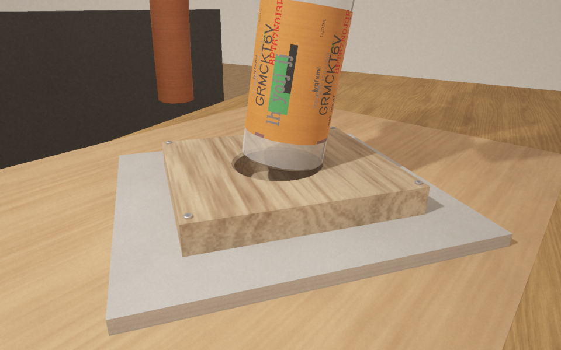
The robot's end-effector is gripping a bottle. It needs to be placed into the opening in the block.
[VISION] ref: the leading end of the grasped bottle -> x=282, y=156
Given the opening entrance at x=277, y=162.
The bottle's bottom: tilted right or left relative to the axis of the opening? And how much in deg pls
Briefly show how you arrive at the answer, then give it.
Bottom at x=282, y=156
50 mm back along its center line: x=292, y=91
If it were straight, that would be at x=283, y=91
The difference has a component of 9.3 px right
At about 1.4 px/mm, that's 9.3 / 1.4 = 6.6 mm
Its rear end leans asin(6.6 / 50) = 8° that way, so its bottom points left
=> 8 deg left

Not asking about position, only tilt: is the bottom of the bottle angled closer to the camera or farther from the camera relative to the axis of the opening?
closer

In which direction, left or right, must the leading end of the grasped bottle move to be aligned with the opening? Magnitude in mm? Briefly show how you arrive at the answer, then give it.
Bottom at x=282, y=156, opening at x=277, y=162
Gap along the axis ≈ 4.1 mm
Pushed straight in, it lands at x=282, y=161
Its miss has a component of 4.8 px right
Scale that way ≈ 1.31 px/mm
Offset = 4.8 / 1.31 = 3.7 mm
=> 3.7 mm left
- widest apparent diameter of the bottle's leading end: 75 px
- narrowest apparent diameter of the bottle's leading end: 24 px
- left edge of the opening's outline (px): x=234, y=161
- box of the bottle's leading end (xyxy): [244, 144, 319, 171]
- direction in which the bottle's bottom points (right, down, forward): [-0.15, 0.92, 0.36]
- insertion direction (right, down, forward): [-0.02, 0.91, 0.40]
